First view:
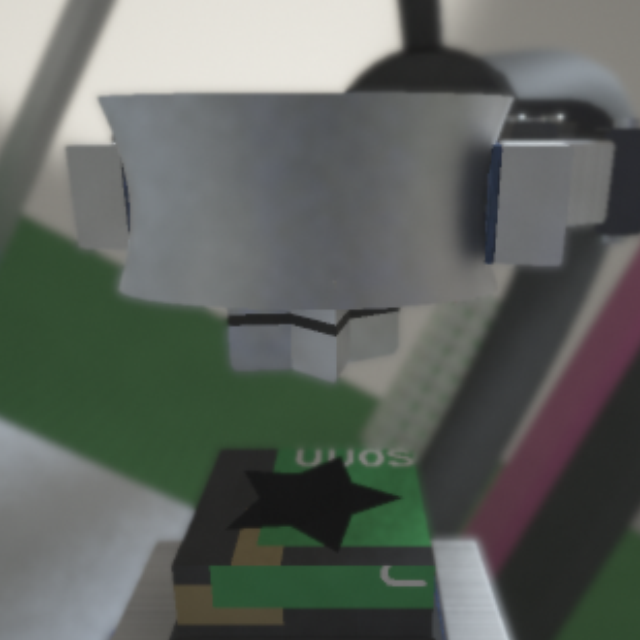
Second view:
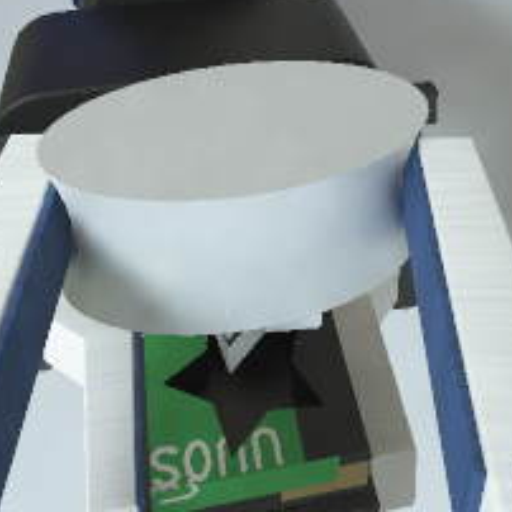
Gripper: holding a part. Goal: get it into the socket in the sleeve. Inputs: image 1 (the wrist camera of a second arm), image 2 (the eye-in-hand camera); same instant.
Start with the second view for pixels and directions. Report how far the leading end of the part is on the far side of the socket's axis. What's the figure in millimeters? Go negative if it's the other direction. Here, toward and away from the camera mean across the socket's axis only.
-2.5
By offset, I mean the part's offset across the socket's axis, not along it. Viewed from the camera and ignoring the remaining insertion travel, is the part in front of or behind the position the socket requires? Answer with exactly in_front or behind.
in_front
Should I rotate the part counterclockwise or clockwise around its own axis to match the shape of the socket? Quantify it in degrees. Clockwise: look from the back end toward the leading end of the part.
0 degrees
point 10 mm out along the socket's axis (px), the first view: [309, 429]
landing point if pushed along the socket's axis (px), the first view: [313, 488]
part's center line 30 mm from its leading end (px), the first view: [305, 101]
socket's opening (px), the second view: [246, 368]
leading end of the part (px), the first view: [310, 354]
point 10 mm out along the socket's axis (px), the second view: [245, 324]
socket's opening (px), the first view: [310, 497]
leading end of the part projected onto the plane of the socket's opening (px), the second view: [247, 385]
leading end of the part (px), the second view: [244, 296]
